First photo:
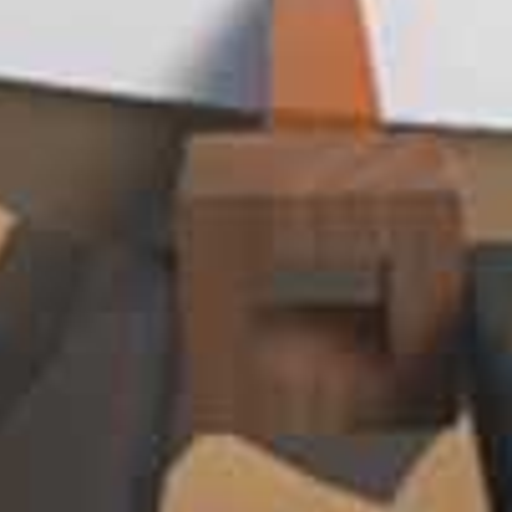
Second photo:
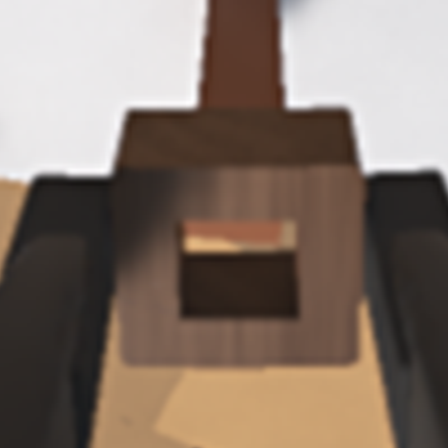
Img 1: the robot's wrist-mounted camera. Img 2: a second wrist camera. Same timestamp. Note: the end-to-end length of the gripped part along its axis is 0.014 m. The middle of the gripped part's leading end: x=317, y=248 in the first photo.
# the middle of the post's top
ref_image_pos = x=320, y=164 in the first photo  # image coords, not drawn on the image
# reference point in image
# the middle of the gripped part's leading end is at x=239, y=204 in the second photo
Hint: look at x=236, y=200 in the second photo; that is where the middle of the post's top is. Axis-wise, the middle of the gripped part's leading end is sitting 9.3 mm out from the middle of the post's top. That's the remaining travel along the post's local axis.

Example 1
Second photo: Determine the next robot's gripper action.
Twist the gripped part 6.6° clockwise, as seen from its tail end. Move the gripped part 5 mm away from the viewer. Then slide it straight on.
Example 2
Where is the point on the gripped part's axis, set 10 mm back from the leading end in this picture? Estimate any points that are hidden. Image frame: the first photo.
x=320, y=297
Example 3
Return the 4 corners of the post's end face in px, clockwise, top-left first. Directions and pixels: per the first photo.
x=268, y=106, x=383, y=116, x=370, y=220, x=257, y=210
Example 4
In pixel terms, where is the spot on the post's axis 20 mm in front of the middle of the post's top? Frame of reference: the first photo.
x=325, y=252
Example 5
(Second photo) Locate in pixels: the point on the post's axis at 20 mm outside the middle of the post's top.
x=234, y=294
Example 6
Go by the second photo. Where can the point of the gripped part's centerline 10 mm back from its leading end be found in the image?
x=238, y=251
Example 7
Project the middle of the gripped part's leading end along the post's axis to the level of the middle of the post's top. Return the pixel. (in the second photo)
x=240, y=165
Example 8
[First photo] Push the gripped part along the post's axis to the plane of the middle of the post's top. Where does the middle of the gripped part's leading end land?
x=315, y=207
